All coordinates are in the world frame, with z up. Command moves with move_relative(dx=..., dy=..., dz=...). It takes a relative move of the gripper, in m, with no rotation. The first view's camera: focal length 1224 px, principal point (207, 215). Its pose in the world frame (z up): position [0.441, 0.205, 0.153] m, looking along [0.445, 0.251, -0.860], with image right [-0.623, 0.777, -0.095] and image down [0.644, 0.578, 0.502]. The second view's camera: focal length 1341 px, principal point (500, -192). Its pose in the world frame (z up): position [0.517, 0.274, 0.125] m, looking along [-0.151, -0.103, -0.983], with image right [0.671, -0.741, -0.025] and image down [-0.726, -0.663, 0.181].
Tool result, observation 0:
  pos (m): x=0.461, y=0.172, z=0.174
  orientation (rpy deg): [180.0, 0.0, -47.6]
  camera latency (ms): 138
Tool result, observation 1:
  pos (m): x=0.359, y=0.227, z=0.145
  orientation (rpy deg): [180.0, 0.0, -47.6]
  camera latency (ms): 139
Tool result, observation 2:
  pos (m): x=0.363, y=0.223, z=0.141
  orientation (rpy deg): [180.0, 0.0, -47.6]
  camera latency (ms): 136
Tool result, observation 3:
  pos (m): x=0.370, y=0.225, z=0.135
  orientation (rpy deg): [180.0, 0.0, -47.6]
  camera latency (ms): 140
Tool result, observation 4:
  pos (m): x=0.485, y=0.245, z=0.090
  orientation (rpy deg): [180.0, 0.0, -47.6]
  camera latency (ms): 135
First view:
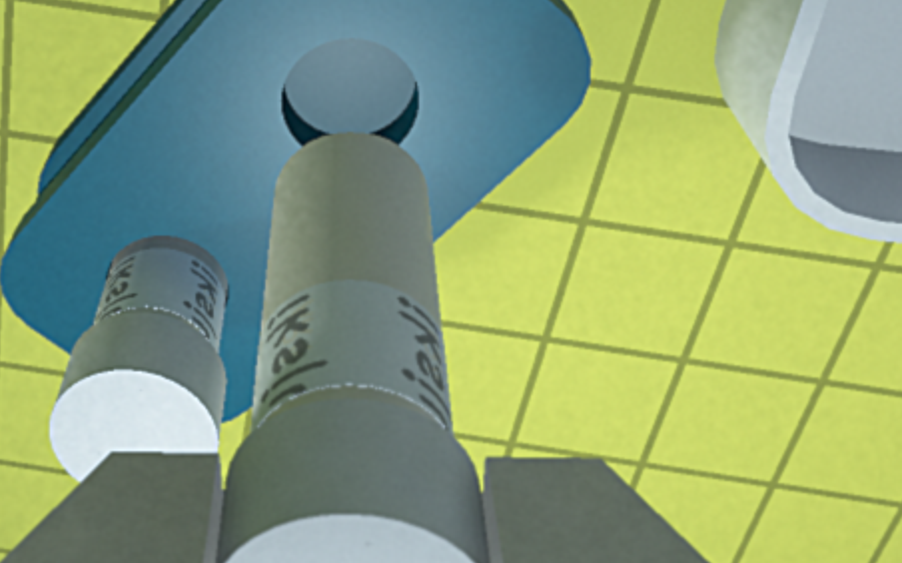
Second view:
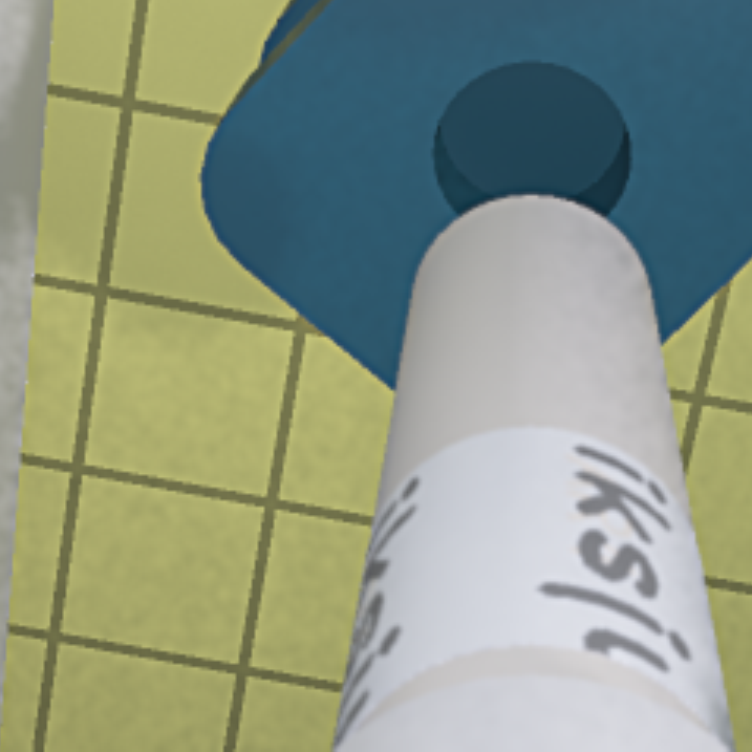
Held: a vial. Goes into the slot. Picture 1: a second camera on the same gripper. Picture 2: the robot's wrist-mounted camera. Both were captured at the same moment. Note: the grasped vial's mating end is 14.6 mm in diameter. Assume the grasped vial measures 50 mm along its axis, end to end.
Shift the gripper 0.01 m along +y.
move_relative(dx=0.000, dy=0.010, dz=0.000)
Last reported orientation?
[180.0, 0.0, -47.6]
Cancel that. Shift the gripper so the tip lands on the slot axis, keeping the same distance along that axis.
move_relative(dx=0.000, dy=0.000, dz=0.000)
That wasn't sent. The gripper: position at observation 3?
x=0.370, y=0.225, z=0.135
